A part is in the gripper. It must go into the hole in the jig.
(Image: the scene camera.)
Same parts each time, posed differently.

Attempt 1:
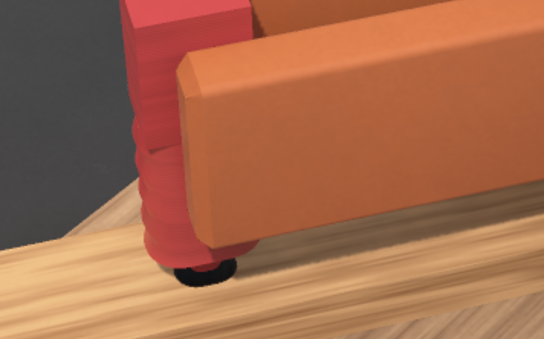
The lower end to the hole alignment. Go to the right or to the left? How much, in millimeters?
0 mm

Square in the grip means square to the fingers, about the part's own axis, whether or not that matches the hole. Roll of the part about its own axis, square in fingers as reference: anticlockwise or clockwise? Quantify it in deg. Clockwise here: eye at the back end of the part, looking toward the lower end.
0 deg

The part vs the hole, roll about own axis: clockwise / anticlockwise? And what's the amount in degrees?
0 deg

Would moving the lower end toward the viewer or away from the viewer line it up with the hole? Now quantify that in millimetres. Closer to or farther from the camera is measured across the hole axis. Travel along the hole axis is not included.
0 mm
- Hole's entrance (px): x=205, y=267
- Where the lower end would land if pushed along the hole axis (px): x=205, y=267
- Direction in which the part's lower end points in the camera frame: [0.03, 0.75, 0.66]
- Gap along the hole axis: 1 mm

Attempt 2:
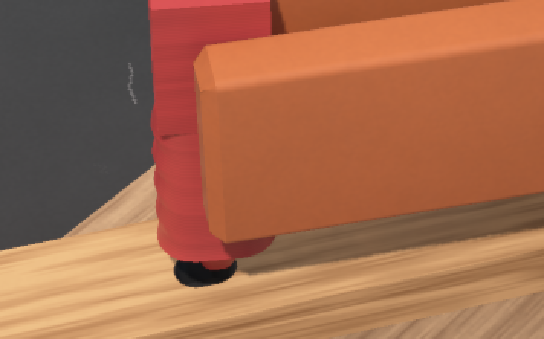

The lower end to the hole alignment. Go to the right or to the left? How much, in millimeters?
1 mm left

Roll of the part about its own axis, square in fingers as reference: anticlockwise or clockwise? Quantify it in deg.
5 deg clockwise

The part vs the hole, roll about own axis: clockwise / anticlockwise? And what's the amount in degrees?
8 deg clockwise

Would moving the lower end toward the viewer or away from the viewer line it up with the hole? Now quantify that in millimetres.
0 mm
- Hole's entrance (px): x=205, y=267
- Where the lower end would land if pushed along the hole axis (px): x=217, y=269
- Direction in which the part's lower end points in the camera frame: [0.01, 0.78, 0.63]
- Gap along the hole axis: 1 mm

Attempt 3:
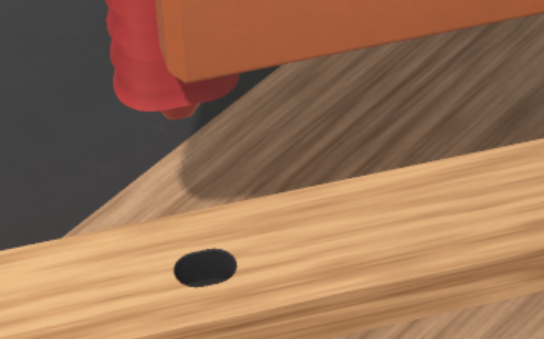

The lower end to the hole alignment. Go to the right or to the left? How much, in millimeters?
2 mm right

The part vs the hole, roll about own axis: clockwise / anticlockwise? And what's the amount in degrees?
0 deg

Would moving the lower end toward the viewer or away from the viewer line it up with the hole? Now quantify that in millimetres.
0 mm
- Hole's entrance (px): x=205, y=267
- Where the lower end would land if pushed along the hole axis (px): x=192, y=267
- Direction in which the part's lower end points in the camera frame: [0.03, 0.75, 0.66]
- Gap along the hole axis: 25 mm

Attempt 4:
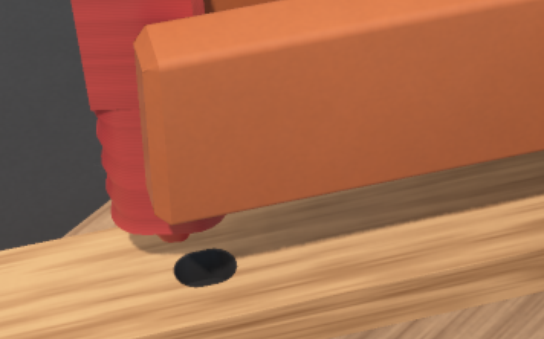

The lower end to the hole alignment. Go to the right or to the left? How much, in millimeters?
3 mm right

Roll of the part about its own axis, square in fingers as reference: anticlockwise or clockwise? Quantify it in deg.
16 deg clockwise

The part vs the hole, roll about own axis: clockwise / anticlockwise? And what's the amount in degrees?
17 deg clockwise

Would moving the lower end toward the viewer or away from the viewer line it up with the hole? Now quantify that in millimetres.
1 mm toward
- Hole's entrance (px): x=205, y=267
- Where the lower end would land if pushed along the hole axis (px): x=177, y=262
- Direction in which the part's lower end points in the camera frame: [0.07, 0.75, 0.65]
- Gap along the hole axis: 5 mm

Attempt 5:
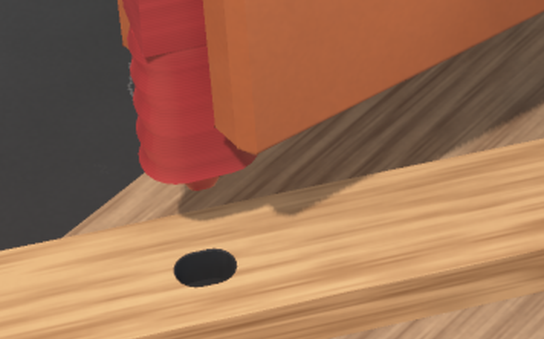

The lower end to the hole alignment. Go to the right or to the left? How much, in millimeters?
0 mm

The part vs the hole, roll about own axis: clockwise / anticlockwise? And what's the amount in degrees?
2 deg anticlockwise

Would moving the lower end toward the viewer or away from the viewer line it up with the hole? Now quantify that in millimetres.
3 mm toward
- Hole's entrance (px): x=205, y=267
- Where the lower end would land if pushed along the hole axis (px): x=206, y=250
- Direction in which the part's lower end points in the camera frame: [0.03, 0.76, 0.64]
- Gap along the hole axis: 12 mm

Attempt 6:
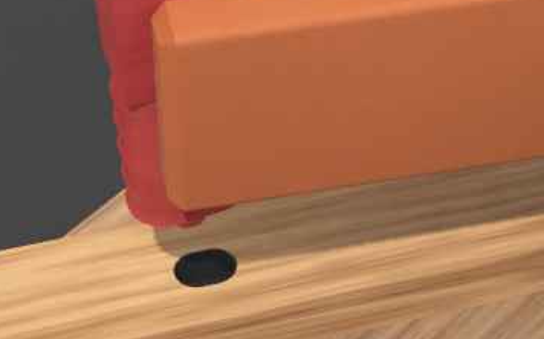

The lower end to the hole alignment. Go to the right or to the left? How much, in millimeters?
1 mm right

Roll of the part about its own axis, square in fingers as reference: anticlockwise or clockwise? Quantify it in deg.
7 deg anticlockwise

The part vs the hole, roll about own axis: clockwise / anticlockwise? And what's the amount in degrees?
4 deg anticlockwise

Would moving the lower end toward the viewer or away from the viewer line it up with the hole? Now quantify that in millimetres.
2 mm away
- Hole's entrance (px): x=205, y=267
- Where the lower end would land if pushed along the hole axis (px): x=194, y=283
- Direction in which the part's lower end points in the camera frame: [0.05, 0.73, 0.68]
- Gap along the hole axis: 11 mm

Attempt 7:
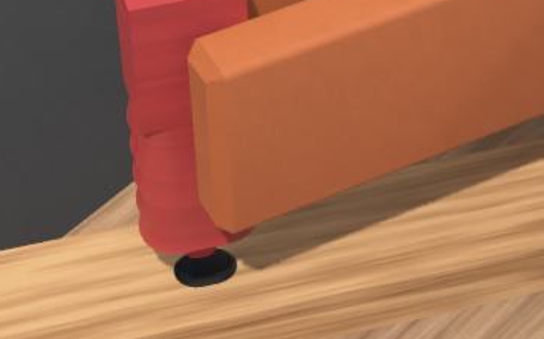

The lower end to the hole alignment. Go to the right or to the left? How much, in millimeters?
0 mm

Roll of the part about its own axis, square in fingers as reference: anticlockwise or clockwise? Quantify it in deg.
12 deg clockwise

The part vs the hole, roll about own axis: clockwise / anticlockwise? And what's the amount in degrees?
0 deg

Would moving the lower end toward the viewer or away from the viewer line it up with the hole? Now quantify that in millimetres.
0 mm
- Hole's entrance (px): x=205, y=267
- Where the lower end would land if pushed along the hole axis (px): x=201, y=267
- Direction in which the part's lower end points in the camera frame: [0.03, 0.76, 0.65]
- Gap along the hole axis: 3 mm

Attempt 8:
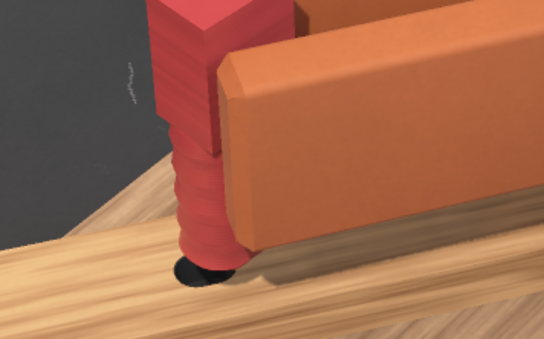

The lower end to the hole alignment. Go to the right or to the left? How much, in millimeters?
4 mm left

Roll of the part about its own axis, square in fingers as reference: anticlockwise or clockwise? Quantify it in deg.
27 deg anticlockwise

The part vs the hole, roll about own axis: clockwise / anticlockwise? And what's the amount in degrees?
29 deg anticlockwise

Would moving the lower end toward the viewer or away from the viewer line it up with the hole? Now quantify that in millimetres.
2 mm away
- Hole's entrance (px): x=205, y=267
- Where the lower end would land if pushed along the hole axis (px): x=238, y=275
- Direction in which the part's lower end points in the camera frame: [0.03, 0.75, 0.66]
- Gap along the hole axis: 3 mm
